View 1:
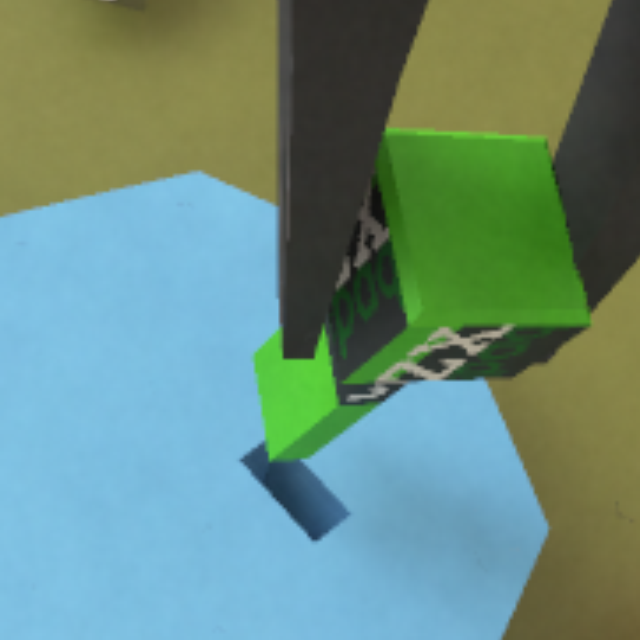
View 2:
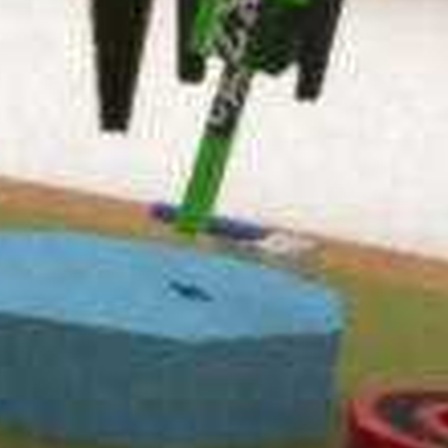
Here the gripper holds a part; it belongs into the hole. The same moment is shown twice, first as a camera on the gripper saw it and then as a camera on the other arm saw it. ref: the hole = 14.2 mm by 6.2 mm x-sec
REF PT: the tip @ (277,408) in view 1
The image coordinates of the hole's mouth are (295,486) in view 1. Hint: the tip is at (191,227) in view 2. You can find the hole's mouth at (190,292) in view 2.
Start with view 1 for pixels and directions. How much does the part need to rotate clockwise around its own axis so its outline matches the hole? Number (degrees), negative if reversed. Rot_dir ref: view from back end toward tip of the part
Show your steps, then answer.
Across its tip, its midline runs from (270,363) to (285,454)
Matched to the hole, that would run from (249,370) to (306,447)
So it's rolled about 30° clockwise
Answer: -30
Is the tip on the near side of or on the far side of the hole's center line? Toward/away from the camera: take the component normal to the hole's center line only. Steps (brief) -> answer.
View 1: tip at (277,408), hole at (295,486)
View 2: tip at (191,227), hole at (190,292)
Let g be the gap along the axis, d the offset away from view 1's camera, and s the offset to the right in view 1
s ≈ -4.5 mm
In view 1 it looks 8.1 mm out along the axis: 0.43 g + 0.9 d + 0.03 s = 8.1
In view 2 it looks 12.5 mm out along the axis: 0.98 g + 0.16 d - 0.11 s = 12.5
Solving: g = 11.7 mm, d = 3.6 mm
Answer: Far side
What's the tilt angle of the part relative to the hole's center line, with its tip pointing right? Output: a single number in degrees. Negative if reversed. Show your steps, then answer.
Tip at (277,408)
50 mm back along its center line: (475,231)
If it were straight, that would be at (340,138)
The difference has a component of 153.9 px right
At about 11.68 px/mm, that's 153.9 / 11.68 = 13.2 mm
Its back end leans asin(13.2 / 50) = 15° that way, so its tip points left
Answer: -15
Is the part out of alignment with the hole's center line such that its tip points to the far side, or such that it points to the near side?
Far side
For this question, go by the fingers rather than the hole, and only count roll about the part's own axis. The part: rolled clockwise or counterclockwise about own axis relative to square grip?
Counterclockwise
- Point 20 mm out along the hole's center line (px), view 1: (317,411)
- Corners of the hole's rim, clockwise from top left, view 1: (239,459), (275,432), (351,514), (314,543)
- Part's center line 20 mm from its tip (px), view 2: (219,134)
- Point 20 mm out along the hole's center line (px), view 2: (203,189)
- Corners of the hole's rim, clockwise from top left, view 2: (164,282), (194,284), (216,301), (186,299)
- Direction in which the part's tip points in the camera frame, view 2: [-0.22, 0.86, 0.46]
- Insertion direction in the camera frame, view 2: [-0.10, 0.97, 0.23]
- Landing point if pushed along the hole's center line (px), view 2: (183,285)
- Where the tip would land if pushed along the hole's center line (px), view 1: (267,452)
